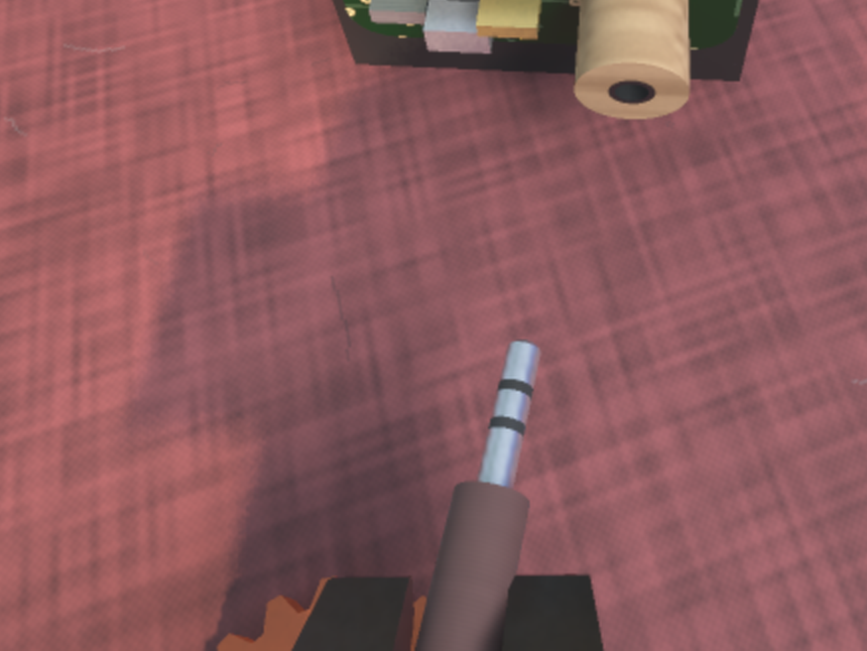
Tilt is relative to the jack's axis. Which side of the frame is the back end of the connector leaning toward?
Left

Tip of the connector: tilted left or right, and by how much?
Right by 7°

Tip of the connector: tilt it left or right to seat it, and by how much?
Left by 7°

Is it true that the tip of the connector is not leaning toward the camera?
Yes

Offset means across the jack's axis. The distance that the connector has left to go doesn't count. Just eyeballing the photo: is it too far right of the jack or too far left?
It's too far left.

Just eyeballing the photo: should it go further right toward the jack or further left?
It should go further right.
